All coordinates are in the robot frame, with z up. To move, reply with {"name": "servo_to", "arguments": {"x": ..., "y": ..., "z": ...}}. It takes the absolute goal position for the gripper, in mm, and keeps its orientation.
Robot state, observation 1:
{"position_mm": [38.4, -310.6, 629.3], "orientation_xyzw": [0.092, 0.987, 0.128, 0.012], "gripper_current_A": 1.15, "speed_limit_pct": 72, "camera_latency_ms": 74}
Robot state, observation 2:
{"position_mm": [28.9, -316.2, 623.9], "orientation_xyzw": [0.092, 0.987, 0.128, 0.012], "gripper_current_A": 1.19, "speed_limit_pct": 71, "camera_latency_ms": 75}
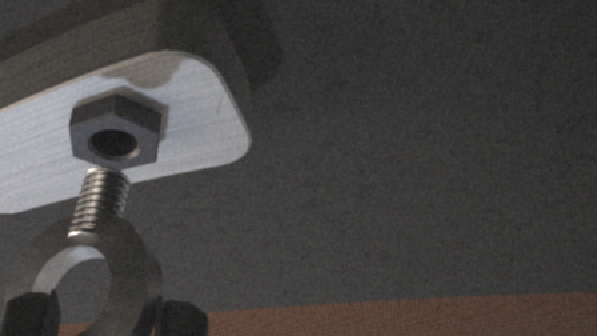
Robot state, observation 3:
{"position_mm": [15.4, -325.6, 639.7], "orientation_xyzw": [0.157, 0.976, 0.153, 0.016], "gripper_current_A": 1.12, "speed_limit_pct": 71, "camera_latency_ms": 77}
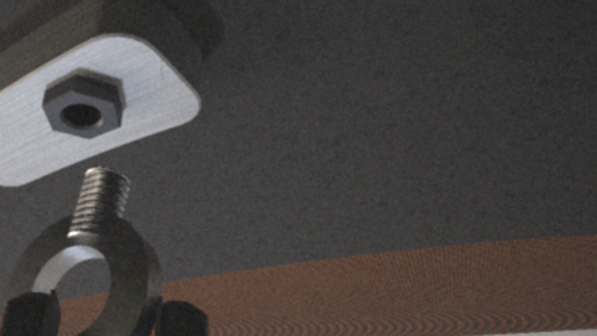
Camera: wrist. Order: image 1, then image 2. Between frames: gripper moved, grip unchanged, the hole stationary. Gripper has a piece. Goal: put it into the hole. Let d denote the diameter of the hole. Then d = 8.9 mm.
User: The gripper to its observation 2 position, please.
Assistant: {"name": "servo_to", "arguments": {"x": 28.9, "y": -316.2, "z": 623.9}}
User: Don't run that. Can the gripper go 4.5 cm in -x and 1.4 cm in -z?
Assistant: {"name": "servo_to", "arguments": {"x": -29.6, "y": -325.6, "z": 625.7}}
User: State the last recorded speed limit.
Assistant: 71%
